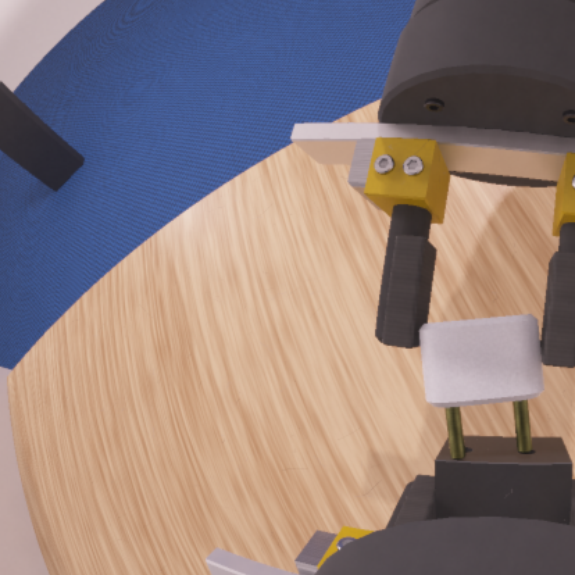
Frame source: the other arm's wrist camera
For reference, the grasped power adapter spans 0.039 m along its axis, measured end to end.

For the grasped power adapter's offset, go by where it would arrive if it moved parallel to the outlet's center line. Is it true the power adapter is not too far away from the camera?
Yes

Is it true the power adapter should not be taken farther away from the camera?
No

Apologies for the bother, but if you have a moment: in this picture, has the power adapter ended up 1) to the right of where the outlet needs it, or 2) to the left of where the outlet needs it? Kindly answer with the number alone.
2

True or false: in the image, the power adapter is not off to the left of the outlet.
False

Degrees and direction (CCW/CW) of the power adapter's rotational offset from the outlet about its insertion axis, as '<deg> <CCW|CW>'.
5 CCW

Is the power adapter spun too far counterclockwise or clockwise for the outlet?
Counterclockwise

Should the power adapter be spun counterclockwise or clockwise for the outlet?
Clockwise

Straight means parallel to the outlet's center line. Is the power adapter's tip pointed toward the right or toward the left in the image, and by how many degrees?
Toward the right, 7°

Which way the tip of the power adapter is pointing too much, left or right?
It points too much to the right.

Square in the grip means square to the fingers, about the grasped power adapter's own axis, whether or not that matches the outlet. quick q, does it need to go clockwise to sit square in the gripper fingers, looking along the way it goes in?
yes

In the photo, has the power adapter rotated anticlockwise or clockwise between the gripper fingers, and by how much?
It has rotated 5° anticlockwise between the fingers.
